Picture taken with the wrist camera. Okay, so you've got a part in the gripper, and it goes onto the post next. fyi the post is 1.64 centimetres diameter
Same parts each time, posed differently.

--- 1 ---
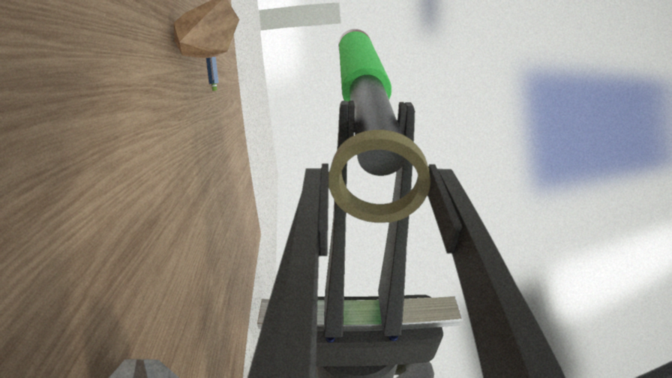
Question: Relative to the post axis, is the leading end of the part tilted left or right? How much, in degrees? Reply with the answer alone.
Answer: right, 7°

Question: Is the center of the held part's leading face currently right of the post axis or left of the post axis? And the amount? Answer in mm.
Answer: left, 2.2 mm

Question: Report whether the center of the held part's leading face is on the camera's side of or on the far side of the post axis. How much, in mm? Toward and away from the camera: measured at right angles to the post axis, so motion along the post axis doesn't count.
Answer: far side, 2.1 mm

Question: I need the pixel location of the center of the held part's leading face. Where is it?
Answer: [379, 173]

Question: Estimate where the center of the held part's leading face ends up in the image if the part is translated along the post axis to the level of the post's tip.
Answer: [377, 161]

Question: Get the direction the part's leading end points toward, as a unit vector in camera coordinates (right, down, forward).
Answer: [0.13, -0.57, 0.81]

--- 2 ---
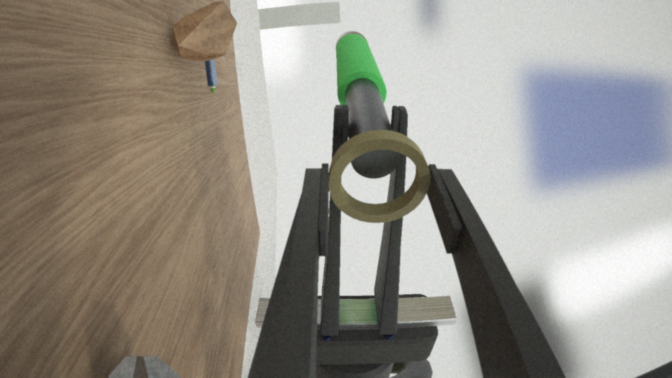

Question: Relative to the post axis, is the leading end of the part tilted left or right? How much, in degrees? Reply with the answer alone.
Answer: 0°

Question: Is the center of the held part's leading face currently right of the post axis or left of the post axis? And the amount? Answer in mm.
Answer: 0.0 mm

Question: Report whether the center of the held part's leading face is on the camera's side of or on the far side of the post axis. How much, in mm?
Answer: 0.0 mm

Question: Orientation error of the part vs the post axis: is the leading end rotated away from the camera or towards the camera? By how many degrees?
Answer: 0°

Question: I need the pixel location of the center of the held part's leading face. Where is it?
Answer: [378, 173]

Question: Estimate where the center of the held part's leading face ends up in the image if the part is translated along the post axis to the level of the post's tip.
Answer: [375, 158]

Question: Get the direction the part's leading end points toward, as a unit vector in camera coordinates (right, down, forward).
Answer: [0.00, -0.57, 0.82]

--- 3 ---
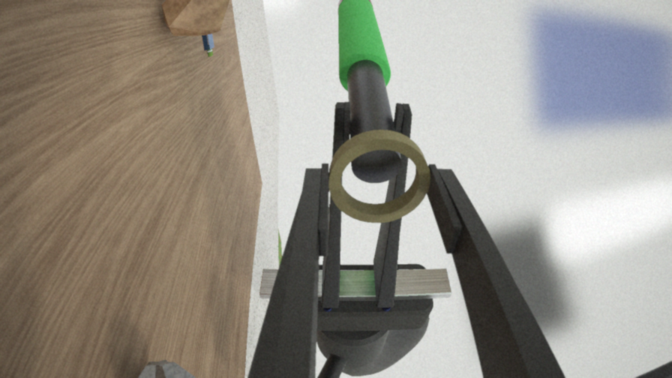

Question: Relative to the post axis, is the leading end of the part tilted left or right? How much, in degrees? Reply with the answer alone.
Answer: left, 2°

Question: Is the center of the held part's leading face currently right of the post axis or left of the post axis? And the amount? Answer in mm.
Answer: right, 0.2 mm

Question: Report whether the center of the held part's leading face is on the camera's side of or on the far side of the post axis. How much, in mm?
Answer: camera's side, 2.2 mm

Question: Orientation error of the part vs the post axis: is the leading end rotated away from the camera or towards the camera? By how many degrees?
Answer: away, 11°

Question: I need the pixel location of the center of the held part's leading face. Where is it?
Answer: [378, 173]

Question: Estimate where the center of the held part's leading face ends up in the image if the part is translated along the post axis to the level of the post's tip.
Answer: [376, 160]

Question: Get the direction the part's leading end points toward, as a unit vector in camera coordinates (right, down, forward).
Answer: [0.00, -0.57, 0.82]

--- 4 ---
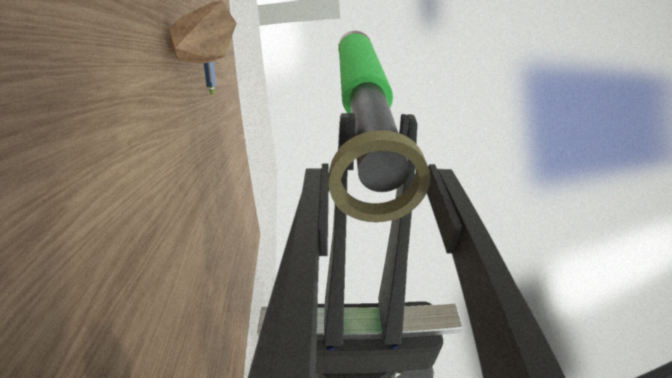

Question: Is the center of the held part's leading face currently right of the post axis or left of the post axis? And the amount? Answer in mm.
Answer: left, 1.9 mm

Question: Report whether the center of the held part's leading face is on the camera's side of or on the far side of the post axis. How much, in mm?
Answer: camera's side, 0.7 mm

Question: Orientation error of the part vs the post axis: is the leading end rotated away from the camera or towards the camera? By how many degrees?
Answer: towards, 1°

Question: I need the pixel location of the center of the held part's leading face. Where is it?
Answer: [378, 173]

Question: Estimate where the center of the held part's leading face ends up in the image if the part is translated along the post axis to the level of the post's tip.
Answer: [377, 170]

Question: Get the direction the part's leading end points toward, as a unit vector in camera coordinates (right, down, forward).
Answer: [0.00, -0.59, 0.80]

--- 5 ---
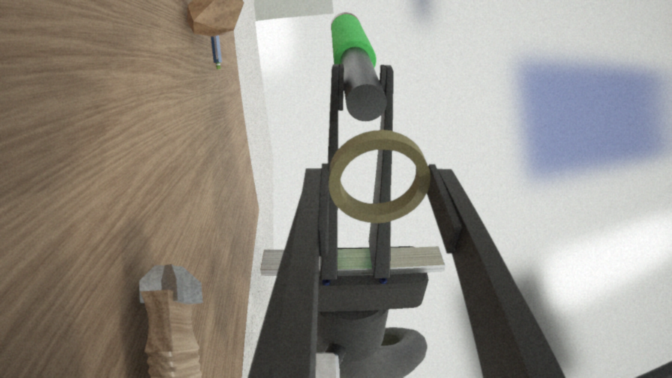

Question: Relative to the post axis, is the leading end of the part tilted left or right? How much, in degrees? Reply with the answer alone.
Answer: right, 1°

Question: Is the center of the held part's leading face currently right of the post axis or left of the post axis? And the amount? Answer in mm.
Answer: left, 1.7 mm

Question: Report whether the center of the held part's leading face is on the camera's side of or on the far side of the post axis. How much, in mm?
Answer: far side, 5.3 mm

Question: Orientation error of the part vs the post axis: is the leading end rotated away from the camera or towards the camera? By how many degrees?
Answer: away, 2°

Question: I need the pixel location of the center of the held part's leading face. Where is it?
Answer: [378, 173]

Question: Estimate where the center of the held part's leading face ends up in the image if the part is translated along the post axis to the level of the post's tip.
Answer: [365, 115]

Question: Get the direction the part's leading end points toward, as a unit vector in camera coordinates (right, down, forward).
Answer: [0.00, -0.57, 0.82]
